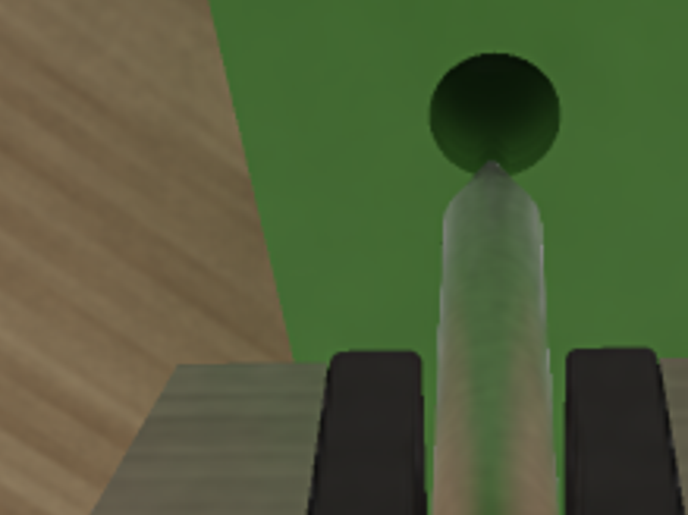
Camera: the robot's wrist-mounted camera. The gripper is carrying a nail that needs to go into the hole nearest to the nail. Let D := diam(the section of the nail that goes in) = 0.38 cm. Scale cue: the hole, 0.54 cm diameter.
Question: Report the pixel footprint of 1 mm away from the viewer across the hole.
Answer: 23.1
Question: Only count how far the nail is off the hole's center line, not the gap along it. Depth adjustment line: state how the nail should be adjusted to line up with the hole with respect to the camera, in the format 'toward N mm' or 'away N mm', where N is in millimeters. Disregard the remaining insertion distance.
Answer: toward 1 mm
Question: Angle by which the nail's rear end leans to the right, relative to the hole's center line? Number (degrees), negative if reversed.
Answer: 0
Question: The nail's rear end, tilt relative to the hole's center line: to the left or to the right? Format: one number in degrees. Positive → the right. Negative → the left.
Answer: 0
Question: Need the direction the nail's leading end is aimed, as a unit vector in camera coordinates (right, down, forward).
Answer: [0.01, -0.54, 0.84]
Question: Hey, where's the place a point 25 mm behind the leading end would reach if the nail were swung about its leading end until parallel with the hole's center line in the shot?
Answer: [495, 498]
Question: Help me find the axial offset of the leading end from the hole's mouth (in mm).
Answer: 2 mm
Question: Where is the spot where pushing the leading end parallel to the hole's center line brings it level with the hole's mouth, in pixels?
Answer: [491, 149]
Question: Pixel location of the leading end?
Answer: [491, 167]
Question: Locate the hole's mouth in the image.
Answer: [494, 116]
